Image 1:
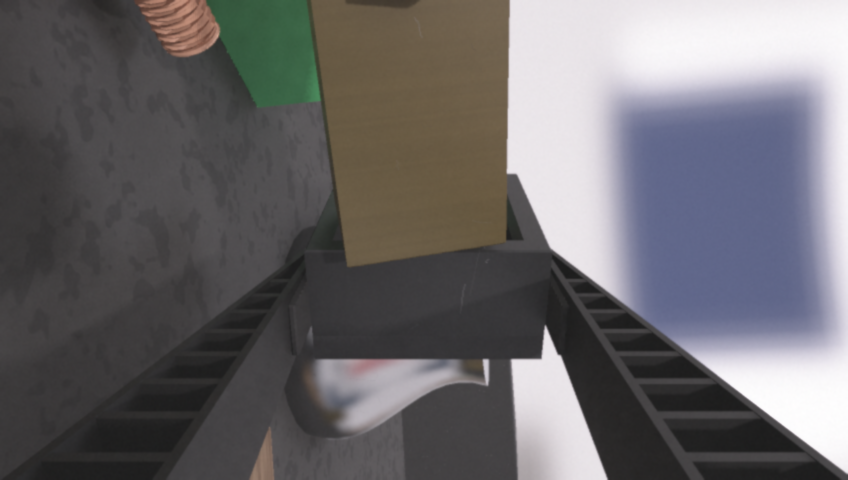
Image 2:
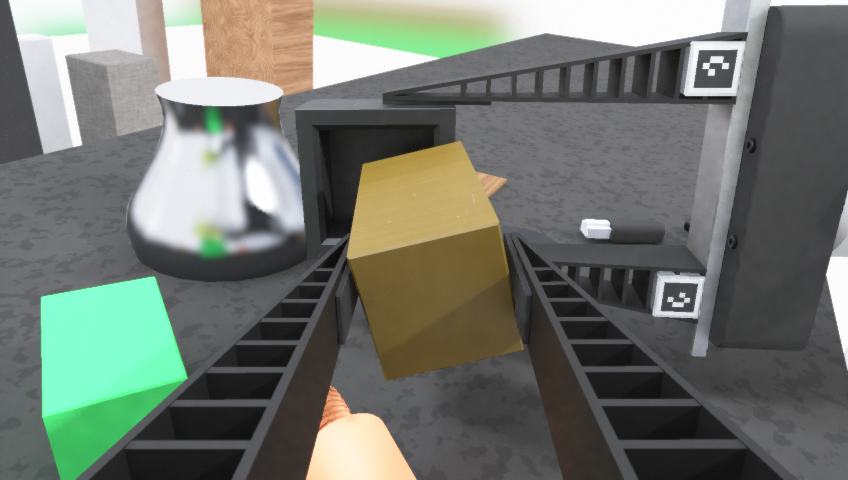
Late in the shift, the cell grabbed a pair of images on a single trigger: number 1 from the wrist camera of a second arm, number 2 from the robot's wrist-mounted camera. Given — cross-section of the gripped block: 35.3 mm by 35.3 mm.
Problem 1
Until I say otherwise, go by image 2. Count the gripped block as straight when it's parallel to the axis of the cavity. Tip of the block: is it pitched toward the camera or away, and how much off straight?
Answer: Toward, 2.0°
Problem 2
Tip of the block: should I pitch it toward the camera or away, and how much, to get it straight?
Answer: Away, 2.0°
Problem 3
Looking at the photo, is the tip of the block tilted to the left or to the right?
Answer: To the left.
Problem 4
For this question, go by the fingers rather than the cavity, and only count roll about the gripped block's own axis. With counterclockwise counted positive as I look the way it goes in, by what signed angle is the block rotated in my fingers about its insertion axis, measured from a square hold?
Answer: 12.4°
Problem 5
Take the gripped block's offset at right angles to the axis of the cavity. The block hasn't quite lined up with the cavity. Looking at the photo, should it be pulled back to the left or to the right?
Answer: It should be pulled back to the left.
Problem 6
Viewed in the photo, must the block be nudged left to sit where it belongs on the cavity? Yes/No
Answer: Yes
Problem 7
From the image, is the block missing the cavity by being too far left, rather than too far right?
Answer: No
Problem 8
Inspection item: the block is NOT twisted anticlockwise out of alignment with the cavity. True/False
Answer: False
